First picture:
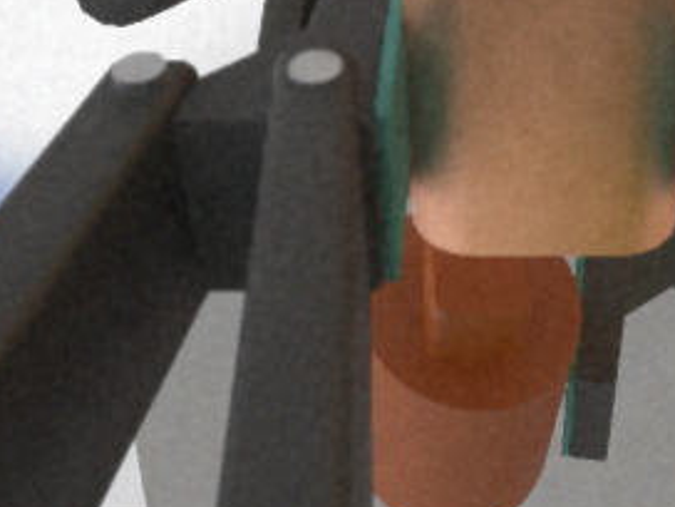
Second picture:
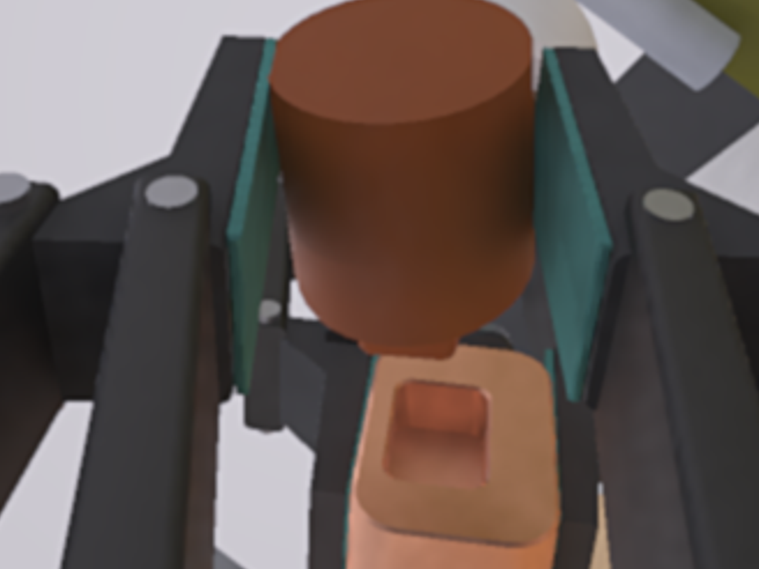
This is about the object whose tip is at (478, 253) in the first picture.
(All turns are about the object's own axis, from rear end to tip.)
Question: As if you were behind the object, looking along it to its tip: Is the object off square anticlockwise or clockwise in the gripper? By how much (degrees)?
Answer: 12 degrees clockwise
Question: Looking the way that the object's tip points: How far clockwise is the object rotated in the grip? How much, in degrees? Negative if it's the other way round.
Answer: +12
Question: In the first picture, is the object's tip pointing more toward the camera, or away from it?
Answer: toward
